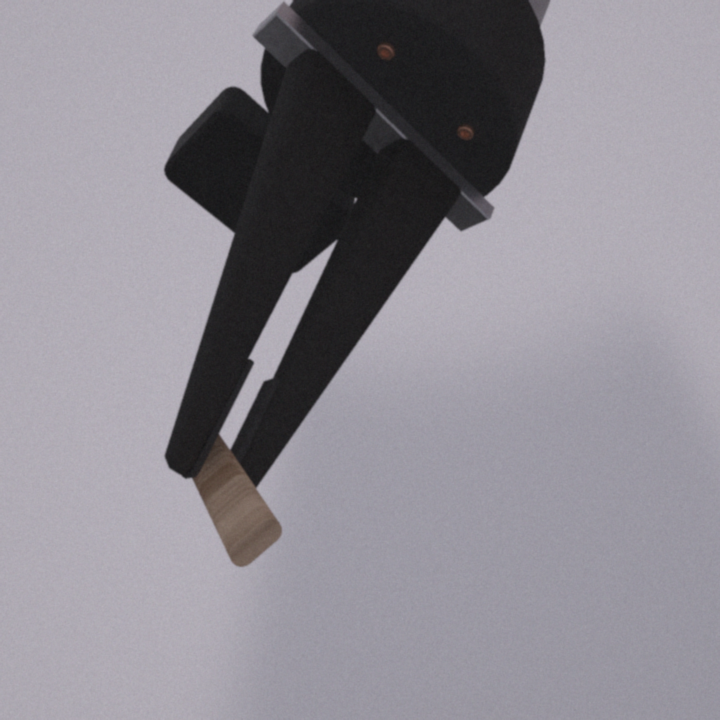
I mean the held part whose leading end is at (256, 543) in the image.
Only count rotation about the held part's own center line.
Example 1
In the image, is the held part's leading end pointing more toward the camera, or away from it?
Toward
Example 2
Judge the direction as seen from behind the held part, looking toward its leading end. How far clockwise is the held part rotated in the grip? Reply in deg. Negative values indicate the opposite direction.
-15
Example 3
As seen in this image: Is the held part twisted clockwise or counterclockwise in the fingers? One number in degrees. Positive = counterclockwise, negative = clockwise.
-15
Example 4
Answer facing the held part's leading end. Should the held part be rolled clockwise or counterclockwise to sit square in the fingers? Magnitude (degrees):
15 degrees counterclockwise
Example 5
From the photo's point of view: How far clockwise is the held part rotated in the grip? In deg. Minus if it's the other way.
15
